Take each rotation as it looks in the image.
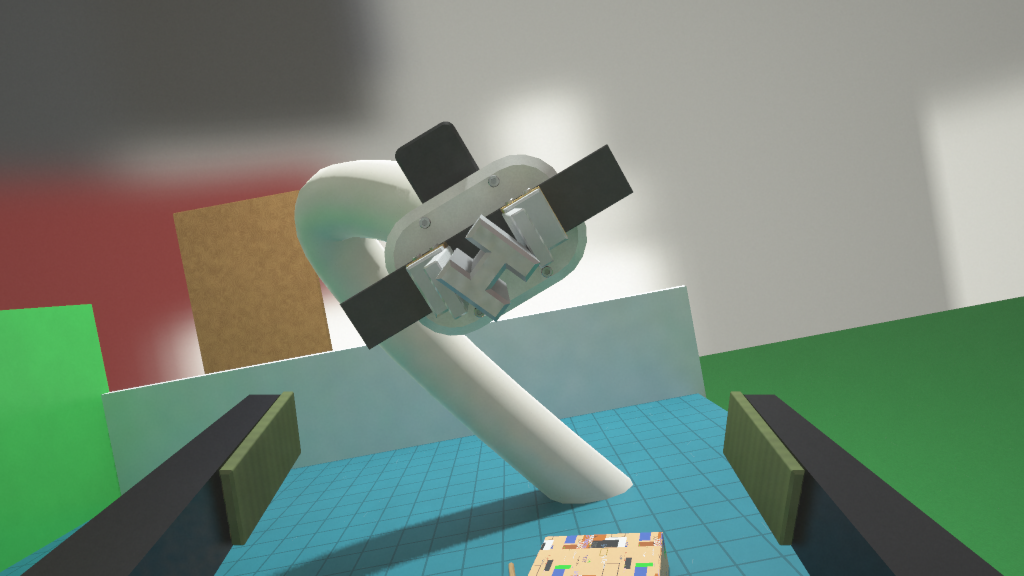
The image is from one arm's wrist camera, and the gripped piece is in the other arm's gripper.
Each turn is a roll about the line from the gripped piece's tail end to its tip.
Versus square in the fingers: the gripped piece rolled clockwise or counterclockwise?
Counterclockwise
